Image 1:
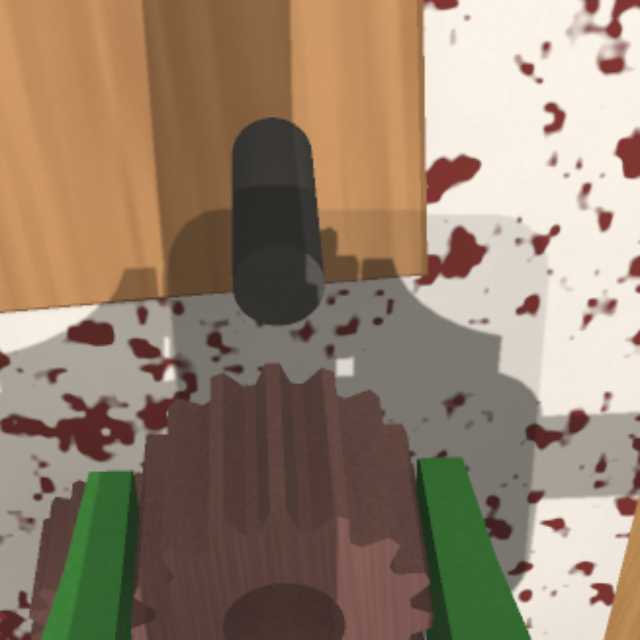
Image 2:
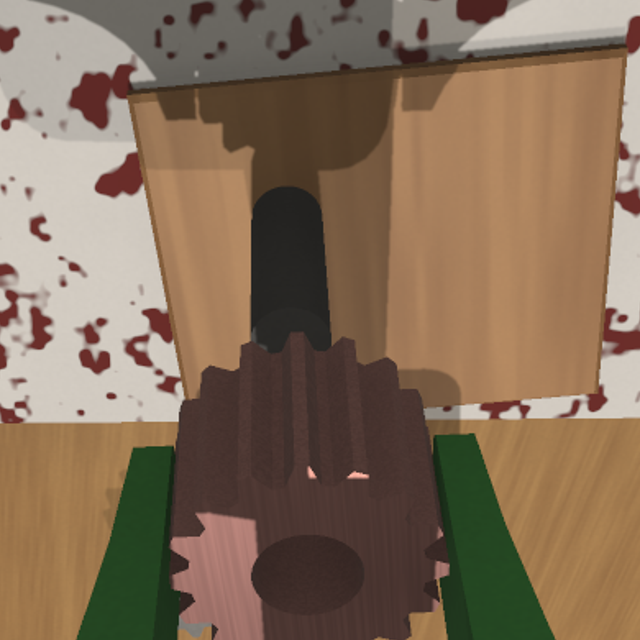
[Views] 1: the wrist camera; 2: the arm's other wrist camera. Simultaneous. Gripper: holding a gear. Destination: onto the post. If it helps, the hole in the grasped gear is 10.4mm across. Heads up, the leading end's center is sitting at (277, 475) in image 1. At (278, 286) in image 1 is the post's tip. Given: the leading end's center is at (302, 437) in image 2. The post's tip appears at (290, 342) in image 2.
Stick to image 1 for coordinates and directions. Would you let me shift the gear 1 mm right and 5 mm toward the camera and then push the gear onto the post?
Yes. It's already straight, so go ahead.
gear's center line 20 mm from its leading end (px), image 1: (284, 625)
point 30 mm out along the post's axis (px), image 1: (287, 462)
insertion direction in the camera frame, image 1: [-0.03, -0.67, 0.74]
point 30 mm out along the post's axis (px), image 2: (296, 507)
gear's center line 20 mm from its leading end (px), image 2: (307, 574)
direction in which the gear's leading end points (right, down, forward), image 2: [-0.03, -0.67, 0.74]
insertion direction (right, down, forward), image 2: [-0.03, -0.67, 0.74]
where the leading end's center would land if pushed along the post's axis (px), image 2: (297, 304)
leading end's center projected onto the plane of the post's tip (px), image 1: (271, 329)
